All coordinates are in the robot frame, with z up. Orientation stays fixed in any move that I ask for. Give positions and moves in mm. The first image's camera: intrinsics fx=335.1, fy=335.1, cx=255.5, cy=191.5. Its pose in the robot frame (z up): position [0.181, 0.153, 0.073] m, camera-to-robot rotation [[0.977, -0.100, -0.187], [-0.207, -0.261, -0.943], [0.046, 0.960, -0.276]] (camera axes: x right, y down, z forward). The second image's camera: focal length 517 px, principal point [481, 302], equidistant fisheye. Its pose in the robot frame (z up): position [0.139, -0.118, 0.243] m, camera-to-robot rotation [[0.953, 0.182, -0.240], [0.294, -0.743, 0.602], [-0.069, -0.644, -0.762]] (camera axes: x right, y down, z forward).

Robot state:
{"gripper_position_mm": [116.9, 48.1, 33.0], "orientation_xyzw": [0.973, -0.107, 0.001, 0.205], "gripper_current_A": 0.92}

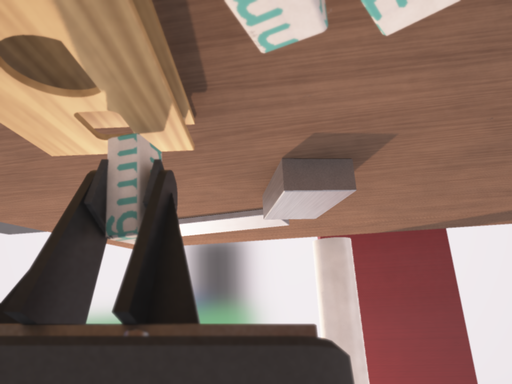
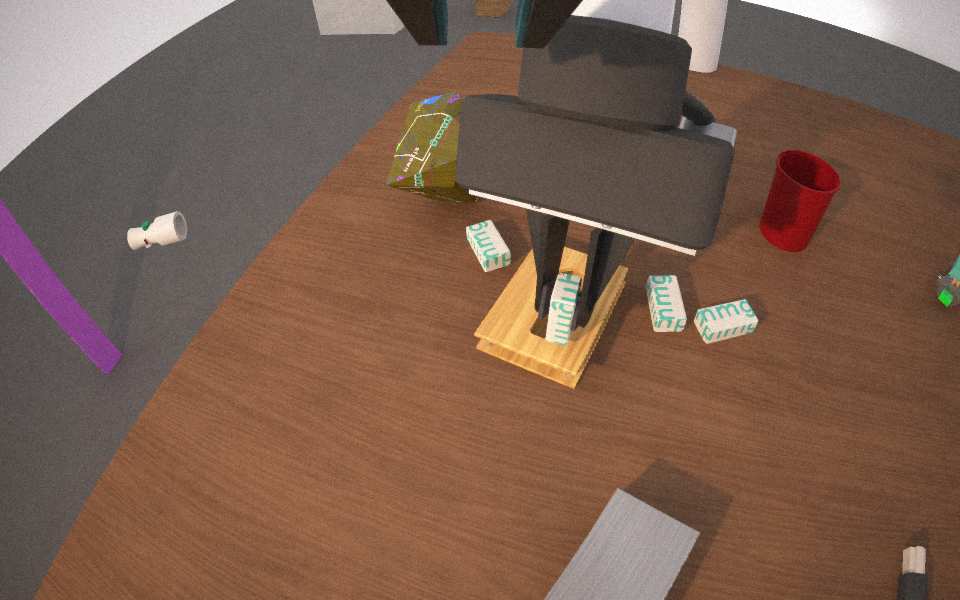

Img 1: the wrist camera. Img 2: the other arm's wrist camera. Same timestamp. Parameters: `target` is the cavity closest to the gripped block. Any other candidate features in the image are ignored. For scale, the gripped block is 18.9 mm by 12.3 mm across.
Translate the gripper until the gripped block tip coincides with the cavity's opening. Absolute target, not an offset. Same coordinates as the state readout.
[109.5, 55.3, 28.1]
